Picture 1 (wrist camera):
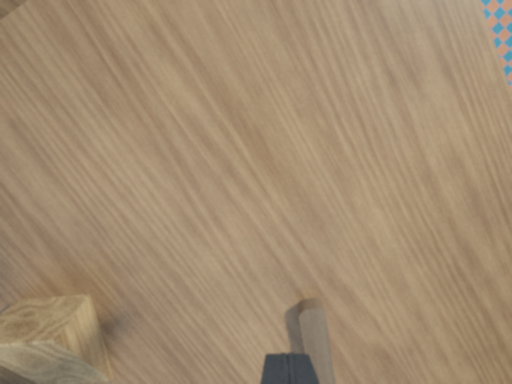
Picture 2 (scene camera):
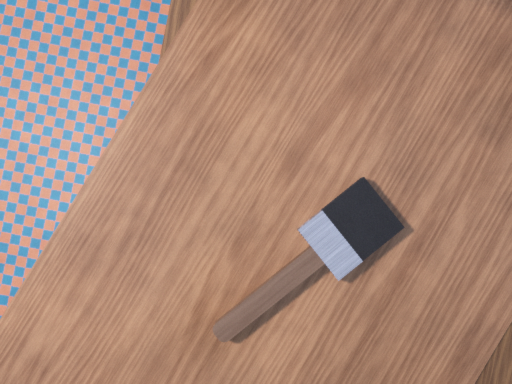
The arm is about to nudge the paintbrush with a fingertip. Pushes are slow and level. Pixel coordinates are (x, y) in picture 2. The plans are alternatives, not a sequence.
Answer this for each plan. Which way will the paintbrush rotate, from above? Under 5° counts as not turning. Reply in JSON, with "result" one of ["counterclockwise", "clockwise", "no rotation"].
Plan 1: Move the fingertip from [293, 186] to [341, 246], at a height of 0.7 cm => {"result": "clockwise"}
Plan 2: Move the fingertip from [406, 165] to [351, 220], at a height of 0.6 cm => {"result": "no rotation"}
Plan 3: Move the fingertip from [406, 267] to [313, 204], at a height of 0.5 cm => {"result": "counterclockwise"}
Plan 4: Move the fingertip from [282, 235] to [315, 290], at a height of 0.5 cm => {"result": "counterclockwise"}
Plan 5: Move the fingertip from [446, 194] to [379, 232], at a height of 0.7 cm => {"result": "no rotation"}
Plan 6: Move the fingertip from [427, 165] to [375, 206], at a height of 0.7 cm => {"result": "no rotation"}
